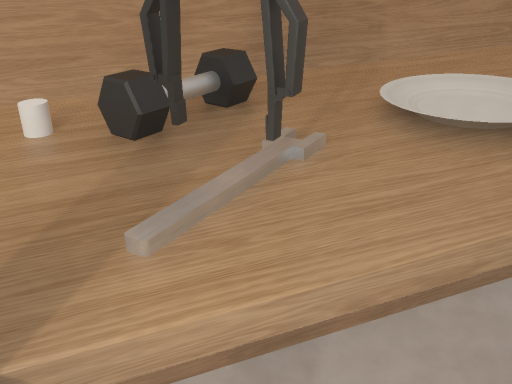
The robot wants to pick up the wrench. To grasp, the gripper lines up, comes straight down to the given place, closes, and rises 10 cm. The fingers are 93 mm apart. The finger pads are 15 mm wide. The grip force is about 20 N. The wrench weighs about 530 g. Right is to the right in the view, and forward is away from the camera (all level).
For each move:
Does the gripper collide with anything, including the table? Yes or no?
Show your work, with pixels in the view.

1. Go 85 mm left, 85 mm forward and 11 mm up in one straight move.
Path of the gripper's tip: [224, 130] to [147, 96]
Height above the table: 28 mm to 38 mm
After 37 mm, a finger hits the dumbbell at [158, 109].
Answer: Yes
